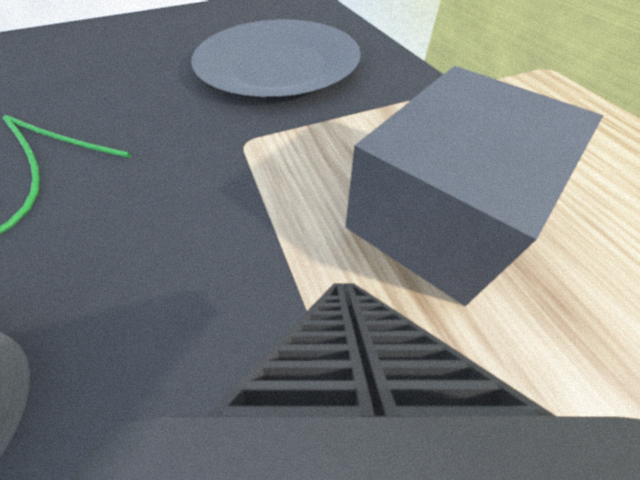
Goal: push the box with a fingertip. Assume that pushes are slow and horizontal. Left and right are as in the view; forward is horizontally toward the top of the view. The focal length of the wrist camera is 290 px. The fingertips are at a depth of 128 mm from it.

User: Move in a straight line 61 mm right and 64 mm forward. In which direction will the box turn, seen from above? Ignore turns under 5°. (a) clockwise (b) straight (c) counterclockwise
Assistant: b
